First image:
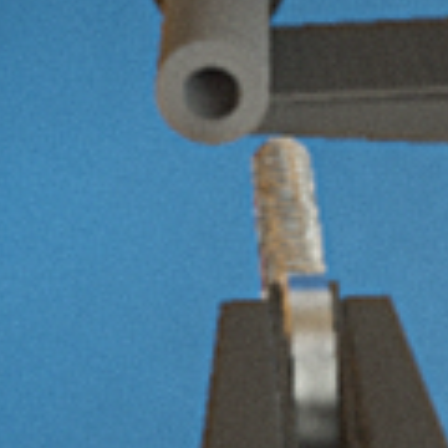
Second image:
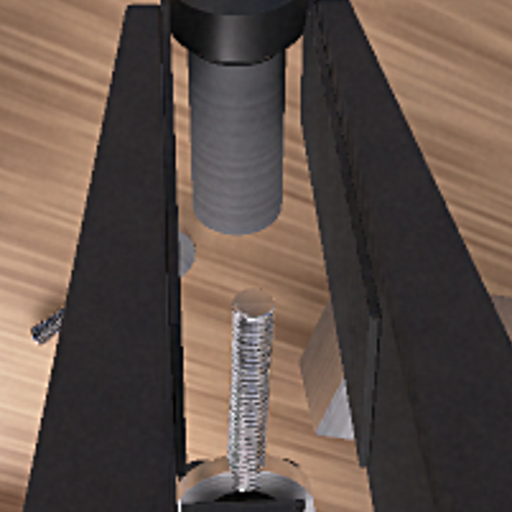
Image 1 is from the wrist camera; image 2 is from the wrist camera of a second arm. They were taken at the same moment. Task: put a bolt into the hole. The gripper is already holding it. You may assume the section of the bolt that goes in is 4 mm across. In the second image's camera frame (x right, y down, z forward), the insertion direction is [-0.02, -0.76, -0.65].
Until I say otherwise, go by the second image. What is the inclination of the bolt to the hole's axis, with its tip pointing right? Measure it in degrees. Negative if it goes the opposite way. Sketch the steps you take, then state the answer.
Tip at (254, 302)
20 mm back along its center line: (246, 442)
If it were straight, that would be at (252, 435)
The difference has a component of 6.0 px left
At about 9.95 px/mm, that's 6.0 / 9.95 = 0.6 mm
Its back end leans asin(0.6 / 20) = 2° that way, so its tip points right
So: 2
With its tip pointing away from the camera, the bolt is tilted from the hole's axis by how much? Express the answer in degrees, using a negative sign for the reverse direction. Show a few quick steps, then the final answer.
Tip at (254, 302)
20 mm back along its center line: (246, 442)
If it were straight, that would be at (252, 435)
The difference has a component of 7.6 px toward the camera
At about 8.27 px/mm, that's 7.6 / 8.27 = 0.9 mm
Its back end leans asin(0.9 / 20) = 3° that way, so its tip points away from the camera
So: 3
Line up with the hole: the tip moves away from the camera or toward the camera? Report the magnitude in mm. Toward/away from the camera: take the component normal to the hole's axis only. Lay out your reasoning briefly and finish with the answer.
The second image: tip at (254, 302), hole at (237, 203)
The first image: tip at (280, 162), hole at (211, 93)
Let g be the gap along the axis, d the offset away from the second image's camera, and s the offset to the right in the second image
s ≈ 1.6 mm
In the second image it looks 9.0 mm out along the axis: 0.72 g - 0.7 d + 0.01 s = 9.0
In the first image it looks 4.8 mm across the axis (right is positive): -0.99 d + 0.15 s = 4.8
Solving: g = 8.0 mm, d = -4.6 mm
So: Away, 4.6 mm
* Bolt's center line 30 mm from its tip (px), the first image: (307, 405)
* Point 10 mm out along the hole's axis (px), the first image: (208, 161)
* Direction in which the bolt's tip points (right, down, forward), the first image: [-0.06, -0.58, 0.81]
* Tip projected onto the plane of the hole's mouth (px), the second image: (254, 240)
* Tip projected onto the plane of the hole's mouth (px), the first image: (279, 108)
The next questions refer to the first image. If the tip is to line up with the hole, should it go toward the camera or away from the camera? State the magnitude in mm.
Toward, 1.0 mm
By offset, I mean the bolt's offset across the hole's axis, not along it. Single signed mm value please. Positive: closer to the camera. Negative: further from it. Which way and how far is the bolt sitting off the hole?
-1.0
